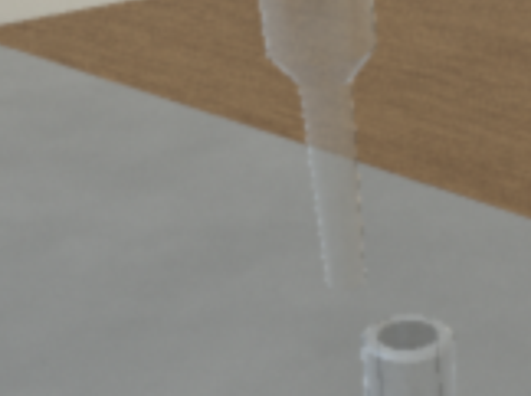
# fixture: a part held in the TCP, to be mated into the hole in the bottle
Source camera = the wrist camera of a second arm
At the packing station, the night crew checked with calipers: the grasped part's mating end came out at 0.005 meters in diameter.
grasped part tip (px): (346, 281)
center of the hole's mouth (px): (407, 335)
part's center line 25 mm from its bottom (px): (321, 43)
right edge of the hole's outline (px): (438, 333)
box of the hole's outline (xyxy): [377, 320, 438, 350]
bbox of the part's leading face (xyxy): [327, 272, 365, 290]
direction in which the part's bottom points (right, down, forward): [0.07, 0.88, 0.46]
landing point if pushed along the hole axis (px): (349, 323)
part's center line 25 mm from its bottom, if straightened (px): (330, 41)
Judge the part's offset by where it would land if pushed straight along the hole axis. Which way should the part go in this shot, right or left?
It should go right.
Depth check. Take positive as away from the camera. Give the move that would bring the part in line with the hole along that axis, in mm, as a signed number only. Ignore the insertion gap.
-3.3
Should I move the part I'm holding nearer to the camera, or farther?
I should move it nearer.
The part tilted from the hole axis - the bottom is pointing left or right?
right
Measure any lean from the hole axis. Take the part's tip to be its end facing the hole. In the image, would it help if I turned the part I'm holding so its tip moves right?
No
